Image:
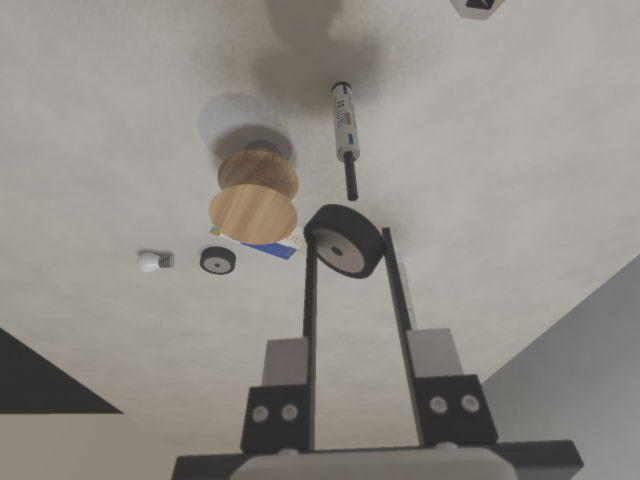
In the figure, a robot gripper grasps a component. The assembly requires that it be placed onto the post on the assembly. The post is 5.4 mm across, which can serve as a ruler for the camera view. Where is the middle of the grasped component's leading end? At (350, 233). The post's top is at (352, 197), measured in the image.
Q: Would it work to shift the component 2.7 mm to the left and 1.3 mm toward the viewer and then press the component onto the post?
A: Not yet. That move goes the wrong way. Swing the component's rear end 34° to the right, pivoting on its leading end. Move the component 2.7 mm to the right and 1.3 mm toward the viewer. Then push it straight on.
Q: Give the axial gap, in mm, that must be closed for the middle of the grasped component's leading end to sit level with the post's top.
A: 21.1 mm
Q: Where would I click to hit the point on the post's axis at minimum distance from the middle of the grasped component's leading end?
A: (356, 230)
